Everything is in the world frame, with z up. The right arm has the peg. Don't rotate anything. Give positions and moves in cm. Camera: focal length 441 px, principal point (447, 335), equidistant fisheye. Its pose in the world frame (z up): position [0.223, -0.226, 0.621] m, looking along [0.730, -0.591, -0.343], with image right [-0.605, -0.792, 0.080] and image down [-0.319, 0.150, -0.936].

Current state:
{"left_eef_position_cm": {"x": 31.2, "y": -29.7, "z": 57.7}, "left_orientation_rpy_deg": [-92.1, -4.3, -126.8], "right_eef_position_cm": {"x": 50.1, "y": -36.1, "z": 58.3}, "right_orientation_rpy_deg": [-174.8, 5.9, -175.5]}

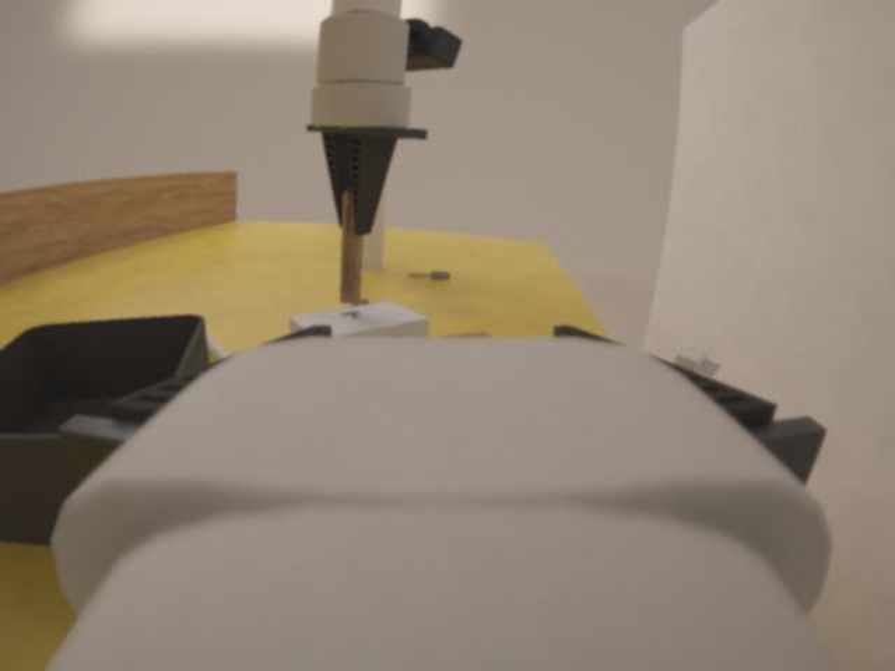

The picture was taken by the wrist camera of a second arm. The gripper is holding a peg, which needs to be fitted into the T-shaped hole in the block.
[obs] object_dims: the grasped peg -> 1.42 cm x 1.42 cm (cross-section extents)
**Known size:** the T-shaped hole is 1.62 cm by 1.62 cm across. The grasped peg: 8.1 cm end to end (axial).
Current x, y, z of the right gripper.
{"x": 50.1, "y": -36.1, "z": 58.3}
